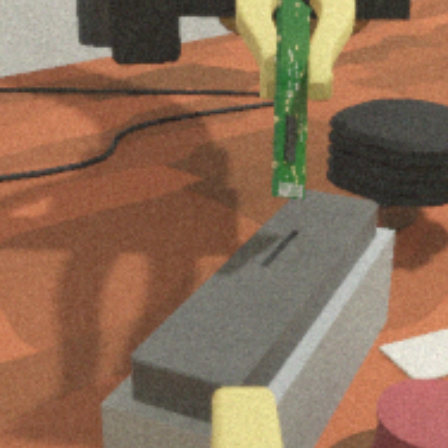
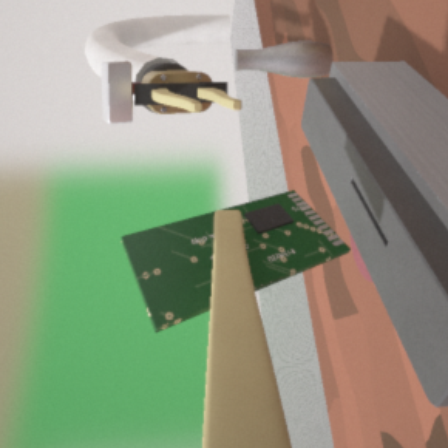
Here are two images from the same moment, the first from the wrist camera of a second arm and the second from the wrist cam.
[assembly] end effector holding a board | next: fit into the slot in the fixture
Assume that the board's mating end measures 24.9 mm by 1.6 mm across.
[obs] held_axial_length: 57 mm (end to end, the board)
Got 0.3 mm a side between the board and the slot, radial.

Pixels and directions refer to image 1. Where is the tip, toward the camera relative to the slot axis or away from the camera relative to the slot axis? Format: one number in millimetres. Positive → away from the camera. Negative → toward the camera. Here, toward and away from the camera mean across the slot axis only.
0.8
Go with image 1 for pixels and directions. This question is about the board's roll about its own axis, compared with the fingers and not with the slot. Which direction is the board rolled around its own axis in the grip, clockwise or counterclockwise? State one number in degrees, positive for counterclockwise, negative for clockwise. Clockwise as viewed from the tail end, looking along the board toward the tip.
-19
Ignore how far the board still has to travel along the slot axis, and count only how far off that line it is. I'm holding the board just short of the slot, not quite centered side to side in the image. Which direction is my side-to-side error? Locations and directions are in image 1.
Rightward.
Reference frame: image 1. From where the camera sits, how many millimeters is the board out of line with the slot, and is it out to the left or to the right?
2.0 mm, to the right
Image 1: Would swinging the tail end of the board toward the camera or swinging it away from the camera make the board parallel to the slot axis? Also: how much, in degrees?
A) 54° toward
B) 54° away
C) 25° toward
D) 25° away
C
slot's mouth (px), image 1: [280, 247]
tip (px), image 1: [289, 198]
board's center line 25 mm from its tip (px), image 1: [291, 108]
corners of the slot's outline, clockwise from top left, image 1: [292, 229], [299, 230], [266, 266], [259, 265]
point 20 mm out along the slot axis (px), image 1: [282, 182]
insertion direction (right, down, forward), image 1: [0.00, 0.92, 0.39]
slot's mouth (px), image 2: [367, 208]
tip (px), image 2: [319, 218]
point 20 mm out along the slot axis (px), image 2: [303, 211]
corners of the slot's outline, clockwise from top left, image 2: [351, 177], [387, 242], [385, 247], [350, 181]
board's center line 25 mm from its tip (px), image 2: [251, 241]
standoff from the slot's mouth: 15.0 mm
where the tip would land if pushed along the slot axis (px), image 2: [368, 216]
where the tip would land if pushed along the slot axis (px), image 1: [287, 246]
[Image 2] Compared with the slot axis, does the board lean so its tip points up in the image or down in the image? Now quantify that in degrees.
11° up
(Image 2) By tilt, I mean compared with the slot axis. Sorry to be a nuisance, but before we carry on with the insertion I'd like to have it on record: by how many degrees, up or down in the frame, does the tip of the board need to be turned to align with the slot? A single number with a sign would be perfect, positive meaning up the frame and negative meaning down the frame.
-11°
